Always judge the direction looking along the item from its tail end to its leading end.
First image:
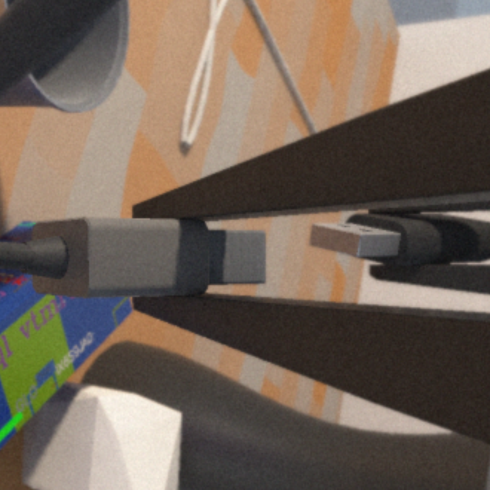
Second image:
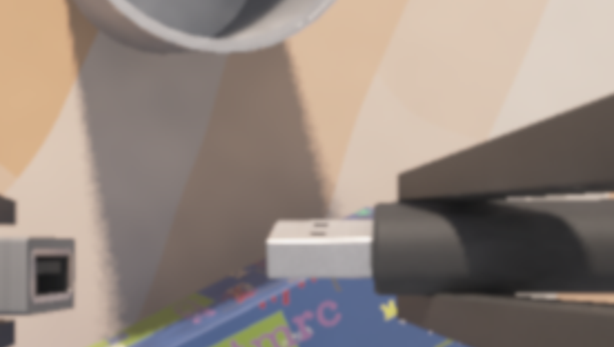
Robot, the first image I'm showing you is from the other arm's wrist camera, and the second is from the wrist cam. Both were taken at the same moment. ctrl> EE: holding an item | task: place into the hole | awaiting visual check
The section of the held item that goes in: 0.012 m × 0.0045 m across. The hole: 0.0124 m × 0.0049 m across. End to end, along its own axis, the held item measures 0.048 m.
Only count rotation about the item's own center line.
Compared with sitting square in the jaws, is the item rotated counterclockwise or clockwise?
Counterclockwise
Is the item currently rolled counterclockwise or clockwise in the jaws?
Counterclockwise
